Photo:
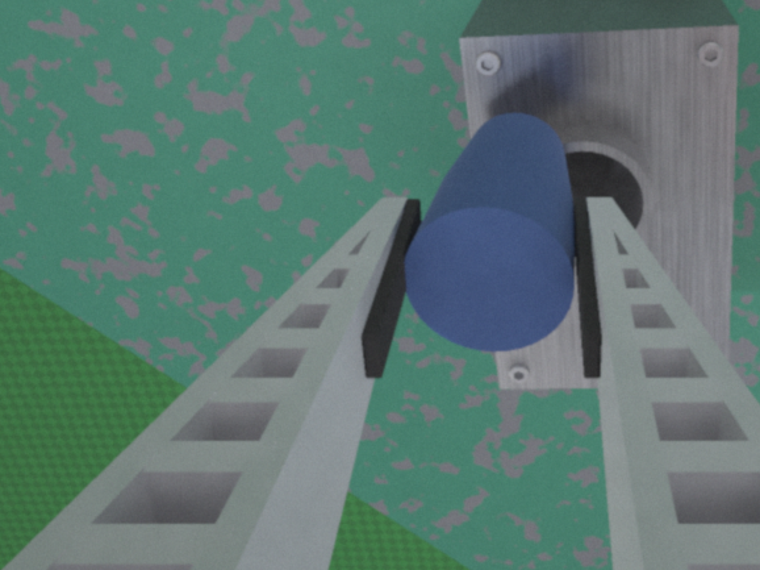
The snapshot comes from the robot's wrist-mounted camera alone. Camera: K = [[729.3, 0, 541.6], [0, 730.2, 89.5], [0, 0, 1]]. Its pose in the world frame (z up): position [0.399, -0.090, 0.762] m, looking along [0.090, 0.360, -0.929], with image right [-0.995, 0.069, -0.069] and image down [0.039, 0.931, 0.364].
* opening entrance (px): (583, 204)
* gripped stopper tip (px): (516, 157)
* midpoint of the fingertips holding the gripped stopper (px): (497, 215)
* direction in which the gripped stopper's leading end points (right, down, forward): [0.07, -0.36, 0.93]
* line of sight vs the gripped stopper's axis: 27.3 degrees
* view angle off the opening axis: 30.2 degrees
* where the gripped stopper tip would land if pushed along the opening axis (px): (517, 154)
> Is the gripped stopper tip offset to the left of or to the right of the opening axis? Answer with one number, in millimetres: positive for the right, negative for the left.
-14.6
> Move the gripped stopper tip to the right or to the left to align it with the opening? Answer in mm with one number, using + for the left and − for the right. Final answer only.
-14.6
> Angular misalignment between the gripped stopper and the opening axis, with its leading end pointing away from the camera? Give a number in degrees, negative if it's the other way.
0.0
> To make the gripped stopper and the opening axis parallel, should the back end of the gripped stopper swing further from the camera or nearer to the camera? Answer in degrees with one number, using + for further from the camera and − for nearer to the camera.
0.0
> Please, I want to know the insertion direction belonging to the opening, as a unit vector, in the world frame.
[0.00, 0.00, -1.00]
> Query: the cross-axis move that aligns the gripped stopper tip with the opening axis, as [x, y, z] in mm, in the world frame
[-12.8, 11.7, 0.0]
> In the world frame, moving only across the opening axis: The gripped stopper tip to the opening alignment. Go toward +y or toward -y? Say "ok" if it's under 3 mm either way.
+y
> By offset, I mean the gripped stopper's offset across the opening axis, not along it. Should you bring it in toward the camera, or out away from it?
Out away from it
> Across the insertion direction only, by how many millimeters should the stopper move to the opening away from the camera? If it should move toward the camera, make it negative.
+9.4 mm
